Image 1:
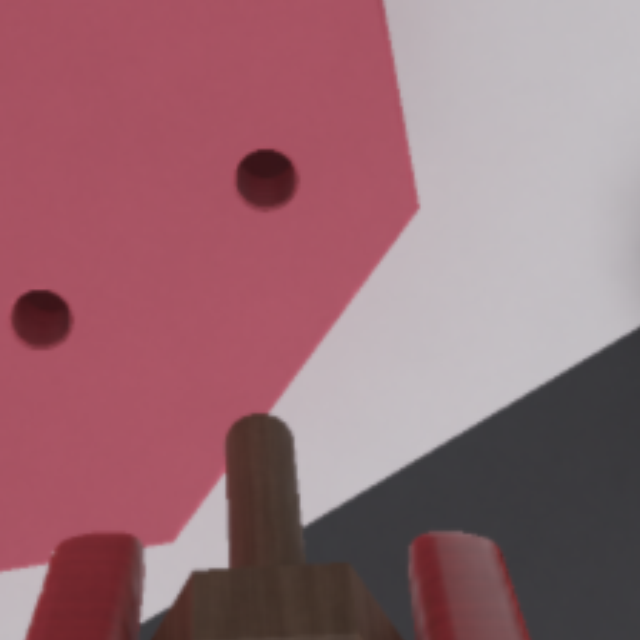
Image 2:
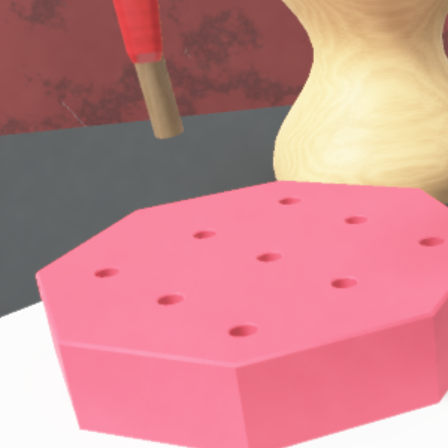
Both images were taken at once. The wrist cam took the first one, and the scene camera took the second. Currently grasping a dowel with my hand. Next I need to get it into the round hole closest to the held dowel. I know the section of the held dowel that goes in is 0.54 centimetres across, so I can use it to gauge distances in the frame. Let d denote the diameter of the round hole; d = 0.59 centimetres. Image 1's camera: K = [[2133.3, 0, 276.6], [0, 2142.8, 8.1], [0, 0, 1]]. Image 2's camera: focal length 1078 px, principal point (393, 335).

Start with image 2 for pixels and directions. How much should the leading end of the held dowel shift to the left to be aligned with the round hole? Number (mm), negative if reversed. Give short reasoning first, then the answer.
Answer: Leading end at (169, 133), round hole at (243, 329)
Gap along the axis ≈ 43.0 mm
Pushed straight in, it lands at (205, 335)
Its miss has a component of 38.3 px to the left
Scale that way ≈ 4.88 px/mm
Offset = 38.3 / 4.88 = 7.8 mm
Answer: -7.8

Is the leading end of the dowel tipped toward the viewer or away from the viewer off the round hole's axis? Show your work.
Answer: If it were straight, the dowel would be seen about 75° from end-on
It's seen about 73° from end-on
Its rear end leans 75 - 73 = 2° toward the viewer, so its leading end points away from the viewer
Answer: away

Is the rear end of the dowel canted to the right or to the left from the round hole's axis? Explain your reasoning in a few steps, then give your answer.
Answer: Leading end at (169, 133)
10 mm back along its center line: (155, 81)
If it were straight, that would be at (160, 80)
The difference has a component of 5.1 px to the left
At about 5.51 px/mm, that's 5.1 / 5.51 = 0.9 mm
Its rear end leans asin(0.9 / 10) = 5° that way, so its leading end points to the right
Answer: left
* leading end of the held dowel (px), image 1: (259, 444)
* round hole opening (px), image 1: (265, 179)
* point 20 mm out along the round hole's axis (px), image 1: (264, 248)
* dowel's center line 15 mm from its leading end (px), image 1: (266, 551)
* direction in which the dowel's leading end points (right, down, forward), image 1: [-0.04, -0.31, 0.95]
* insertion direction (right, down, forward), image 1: [0.00, -0.22, 0.97]
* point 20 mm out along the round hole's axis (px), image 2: (229, 240)
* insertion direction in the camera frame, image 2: [0.08, 0.89, 0.45]
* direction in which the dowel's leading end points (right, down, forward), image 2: [0.16, 0.85, 0.50]
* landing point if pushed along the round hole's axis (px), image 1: (263, 256)

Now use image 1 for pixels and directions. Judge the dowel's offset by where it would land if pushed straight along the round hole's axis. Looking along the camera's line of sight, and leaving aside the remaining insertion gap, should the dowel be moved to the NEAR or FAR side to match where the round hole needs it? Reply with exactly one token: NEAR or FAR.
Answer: NEAR
